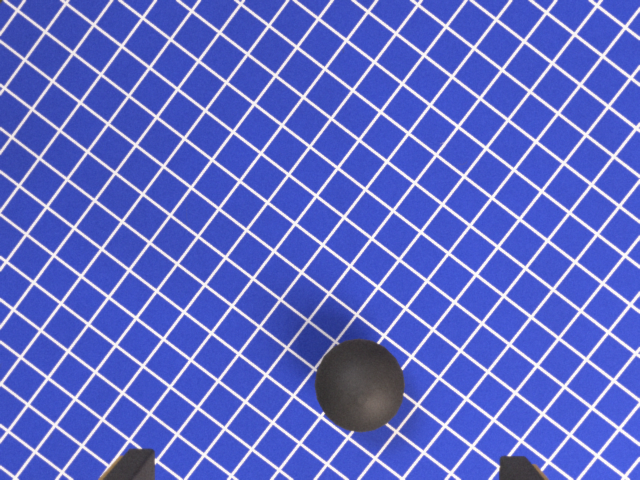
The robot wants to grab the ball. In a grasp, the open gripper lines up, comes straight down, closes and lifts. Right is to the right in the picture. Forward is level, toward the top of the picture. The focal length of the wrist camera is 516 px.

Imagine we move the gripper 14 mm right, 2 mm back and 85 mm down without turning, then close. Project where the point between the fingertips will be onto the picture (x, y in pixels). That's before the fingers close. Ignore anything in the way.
[359, 381]

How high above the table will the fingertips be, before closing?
12 mm

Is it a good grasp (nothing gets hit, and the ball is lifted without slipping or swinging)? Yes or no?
Yes
